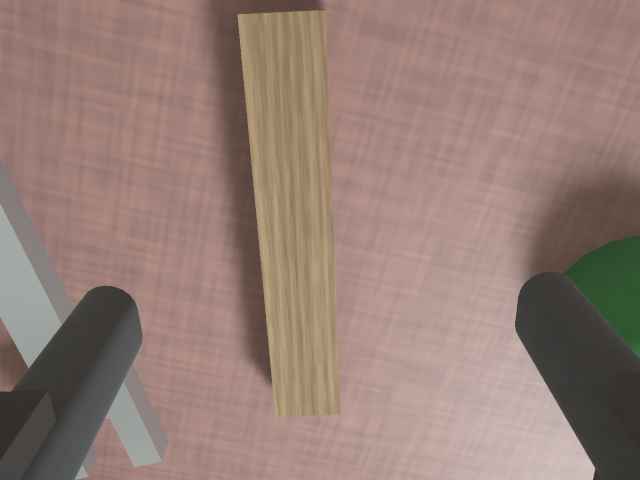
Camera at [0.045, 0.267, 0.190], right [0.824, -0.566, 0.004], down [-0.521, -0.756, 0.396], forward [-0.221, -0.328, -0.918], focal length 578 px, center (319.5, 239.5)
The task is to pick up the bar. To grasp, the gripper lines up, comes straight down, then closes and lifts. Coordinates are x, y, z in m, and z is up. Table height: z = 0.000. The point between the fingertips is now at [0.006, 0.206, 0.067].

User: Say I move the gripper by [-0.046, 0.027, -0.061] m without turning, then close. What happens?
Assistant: A finger hits the bar on the way in.

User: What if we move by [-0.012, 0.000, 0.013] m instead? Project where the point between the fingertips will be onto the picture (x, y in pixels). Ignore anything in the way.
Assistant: [283, 367]

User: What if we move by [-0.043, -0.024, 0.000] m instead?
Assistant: [246, 452]
